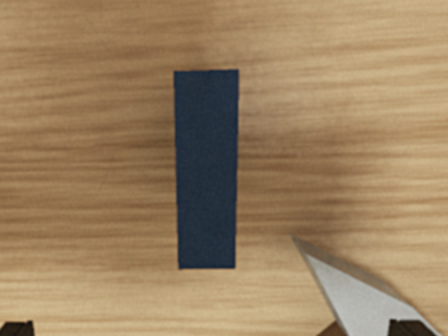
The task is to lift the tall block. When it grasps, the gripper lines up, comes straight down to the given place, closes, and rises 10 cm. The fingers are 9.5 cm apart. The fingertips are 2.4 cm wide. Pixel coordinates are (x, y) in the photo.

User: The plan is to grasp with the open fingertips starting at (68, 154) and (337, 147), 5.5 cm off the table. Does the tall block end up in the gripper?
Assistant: Yes
